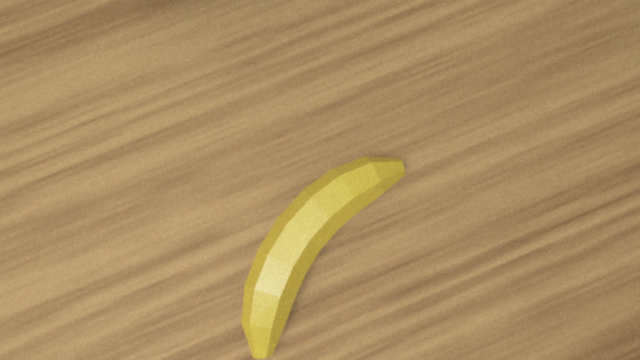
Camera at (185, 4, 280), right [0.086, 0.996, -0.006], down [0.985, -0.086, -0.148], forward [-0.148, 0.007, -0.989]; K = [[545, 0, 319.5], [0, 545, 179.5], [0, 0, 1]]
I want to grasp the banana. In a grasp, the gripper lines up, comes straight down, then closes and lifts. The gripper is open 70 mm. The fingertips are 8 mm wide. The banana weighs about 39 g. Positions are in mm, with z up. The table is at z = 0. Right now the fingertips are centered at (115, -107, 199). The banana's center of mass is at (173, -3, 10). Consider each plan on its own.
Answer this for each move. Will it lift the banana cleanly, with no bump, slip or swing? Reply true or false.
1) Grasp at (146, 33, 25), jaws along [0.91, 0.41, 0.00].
false
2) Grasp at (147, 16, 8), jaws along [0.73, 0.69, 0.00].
true
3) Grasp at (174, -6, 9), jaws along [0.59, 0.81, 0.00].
true
